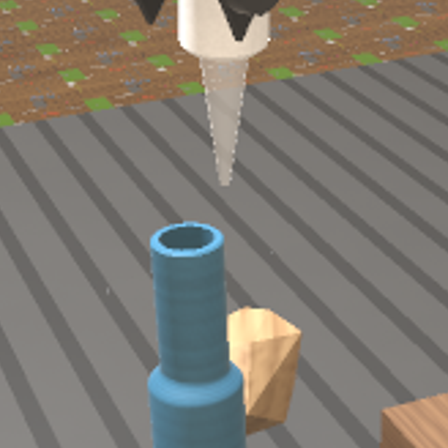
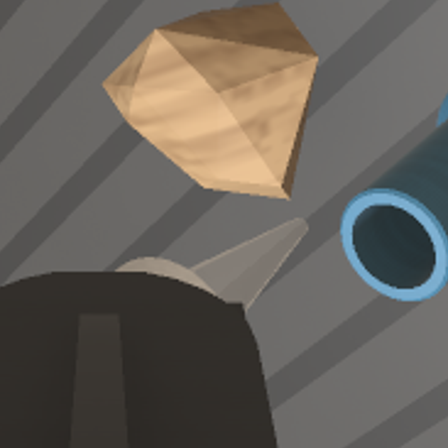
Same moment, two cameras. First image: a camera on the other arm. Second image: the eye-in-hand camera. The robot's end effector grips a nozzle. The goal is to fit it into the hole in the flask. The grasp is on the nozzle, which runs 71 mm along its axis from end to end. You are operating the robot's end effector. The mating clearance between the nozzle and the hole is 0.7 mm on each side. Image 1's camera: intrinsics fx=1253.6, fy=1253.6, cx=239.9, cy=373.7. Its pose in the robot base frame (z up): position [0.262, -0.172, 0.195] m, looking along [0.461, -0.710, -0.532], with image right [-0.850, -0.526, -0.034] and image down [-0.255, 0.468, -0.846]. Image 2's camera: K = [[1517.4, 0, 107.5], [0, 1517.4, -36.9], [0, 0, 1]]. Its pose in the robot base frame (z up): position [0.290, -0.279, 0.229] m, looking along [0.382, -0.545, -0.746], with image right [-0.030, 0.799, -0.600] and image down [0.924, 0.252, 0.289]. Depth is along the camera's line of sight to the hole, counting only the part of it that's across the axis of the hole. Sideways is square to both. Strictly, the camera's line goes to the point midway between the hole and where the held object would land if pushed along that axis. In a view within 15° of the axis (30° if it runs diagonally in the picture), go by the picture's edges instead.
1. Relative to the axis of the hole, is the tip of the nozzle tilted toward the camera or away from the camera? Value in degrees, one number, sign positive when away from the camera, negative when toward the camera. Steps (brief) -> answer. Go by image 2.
If it were straight, the nozzle would be seen about 41° from end-on
It's seen about 36° from end-on
Its tail end leans 41 - 36 = 5° toward the camera, so its tip points away from the camera
So: 5
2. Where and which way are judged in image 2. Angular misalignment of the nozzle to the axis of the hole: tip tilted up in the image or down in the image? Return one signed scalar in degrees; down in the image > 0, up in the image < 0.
0
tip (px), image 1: (224, 183)
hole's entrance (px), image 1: (186, 238)
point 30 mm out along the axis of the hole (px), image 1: (176, 72)
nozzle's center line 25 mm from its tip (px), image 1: (224, 47)
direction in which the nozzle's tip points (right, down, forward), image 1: [0.00, 0.80, 0.59]
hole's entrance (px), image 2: (393, 246)
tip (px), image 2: (300, 225)
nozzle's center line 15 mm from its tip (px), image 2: (229, 283)
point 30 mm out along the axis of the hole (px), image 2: (243, 386)
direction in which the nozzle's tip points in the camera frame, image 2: [0.56, -0.23, 0.79]
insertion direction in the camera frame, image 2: [0.60, -0.29, 0.75]
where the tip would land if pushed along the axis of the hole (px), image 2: (340, 192)
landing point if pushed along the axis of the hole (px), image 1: (226, 227)
